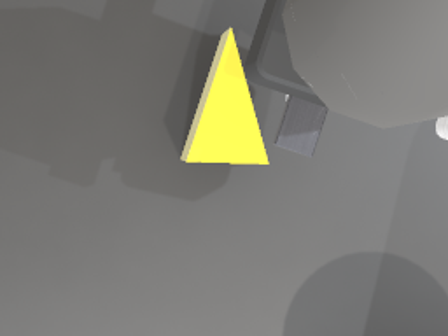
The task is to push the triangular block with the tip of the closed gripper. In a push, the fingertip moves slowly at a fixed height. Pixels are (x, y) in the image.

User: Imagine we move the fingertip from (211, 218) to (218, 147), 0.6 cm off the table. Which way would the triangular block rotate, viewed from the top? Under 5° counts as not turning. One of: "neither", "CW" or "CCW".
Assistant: neither
